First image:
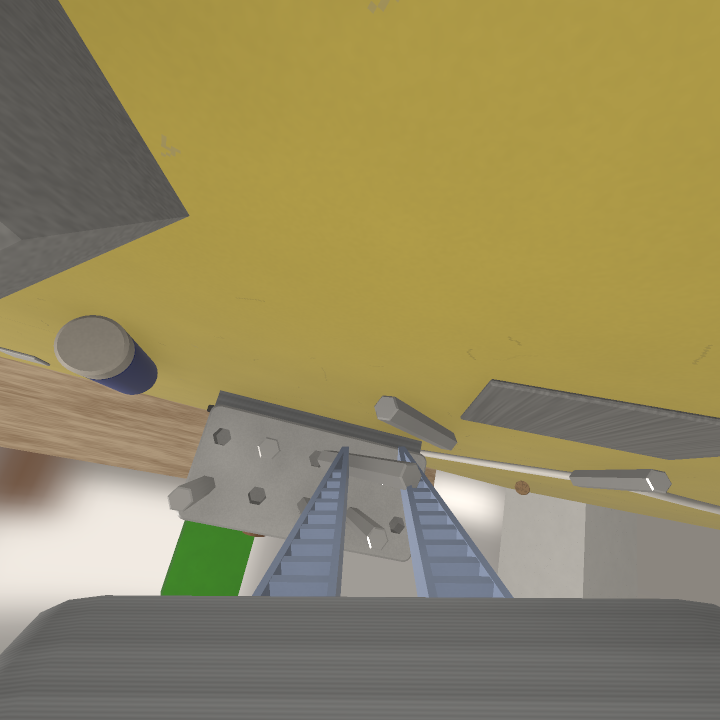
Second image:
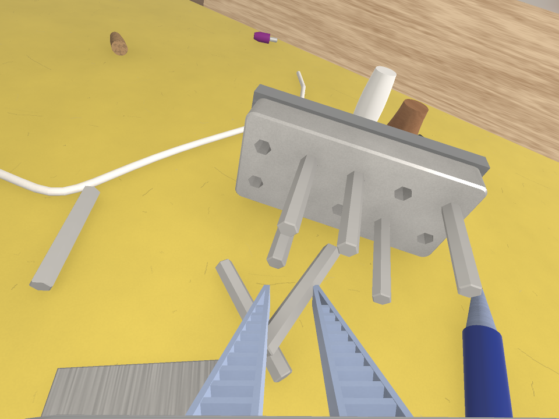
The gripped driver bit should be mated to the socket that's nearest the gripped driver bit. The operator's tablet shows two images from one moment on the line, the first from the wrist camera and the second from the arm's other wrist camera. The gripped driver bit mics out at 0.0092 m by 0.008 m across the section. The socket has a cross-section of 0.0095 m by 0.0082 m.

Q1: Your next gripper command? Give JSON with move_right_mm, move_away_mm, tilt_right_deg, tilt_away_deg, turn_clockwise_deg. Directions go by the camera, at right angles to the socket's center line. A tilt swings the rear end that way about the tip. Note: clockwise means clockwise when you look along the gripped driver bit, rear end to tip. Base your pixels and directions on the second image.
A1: {"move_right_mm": 0.5, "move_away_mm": -0.8, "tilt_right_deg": 19, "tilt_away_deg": 4, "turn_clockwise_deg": 13}

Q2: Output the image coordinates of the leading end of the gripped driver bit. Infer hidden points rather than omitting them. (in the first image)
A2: x=325, y=459

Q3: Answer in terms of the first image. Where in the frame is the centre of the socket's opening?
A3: x=317, y=458

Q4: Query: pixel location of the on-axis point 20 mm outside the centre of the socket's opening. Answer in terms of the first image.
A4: x=322, y=460

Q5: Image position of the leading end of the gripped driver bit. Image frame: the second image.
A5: x=332, y=249

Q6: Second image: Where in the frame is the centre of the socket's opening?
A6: x=339, y=210

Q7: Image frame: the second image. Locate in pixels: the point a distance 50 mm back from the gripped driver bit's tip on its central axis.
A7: x=278, y=327

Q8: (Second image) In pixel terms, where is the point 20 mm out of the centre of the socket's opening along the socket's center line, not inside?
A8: x=335, y=235

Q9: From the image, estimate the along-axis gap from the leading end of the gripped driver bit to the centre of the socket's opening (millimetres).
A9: 29.9 mm

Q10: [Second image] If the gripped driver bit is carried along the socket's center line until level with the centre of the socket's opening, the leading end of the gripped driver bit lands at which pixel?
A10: x=338, y=210

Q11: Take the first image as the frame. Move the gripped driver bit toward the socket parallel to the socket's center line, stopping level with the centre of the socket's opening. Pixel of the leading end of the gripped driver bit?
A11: x=318, y=457

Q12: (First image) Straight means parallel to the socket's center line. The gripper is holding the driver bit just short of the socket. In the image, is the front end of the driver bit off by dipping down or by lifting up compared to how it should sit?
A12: up

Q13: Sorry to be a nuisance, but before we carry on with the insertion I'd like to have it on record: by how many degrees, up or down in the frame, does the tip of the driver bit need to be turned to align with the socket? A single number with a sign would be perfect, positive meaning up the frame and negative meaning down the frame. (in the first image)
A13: -3°
